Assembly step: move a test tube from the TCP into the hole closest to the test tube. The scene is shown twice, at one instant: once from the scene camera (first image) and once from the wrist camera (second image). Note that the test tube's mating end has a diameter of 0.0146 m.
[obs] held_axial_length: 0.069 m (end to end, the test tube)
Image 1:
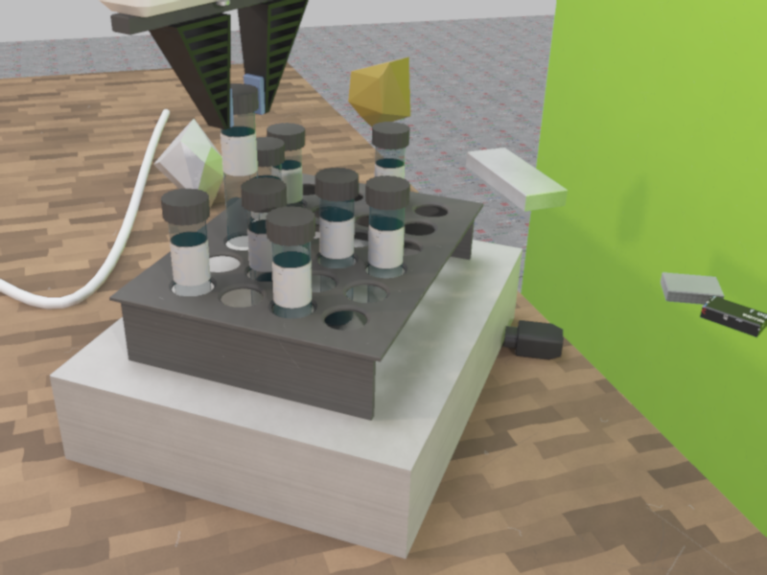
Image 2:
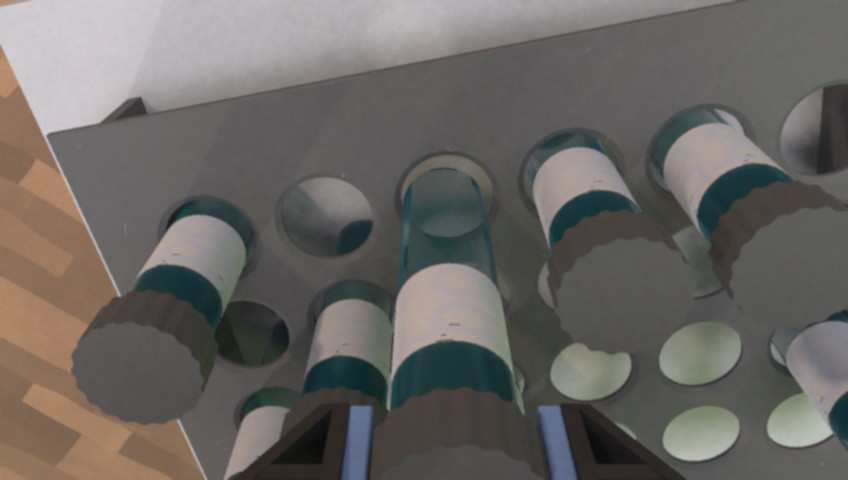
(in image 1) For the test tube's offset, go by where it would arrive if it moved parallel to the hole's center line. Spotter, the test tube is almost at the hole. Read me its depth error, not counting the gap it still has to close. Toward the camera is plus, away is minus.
+1 mm
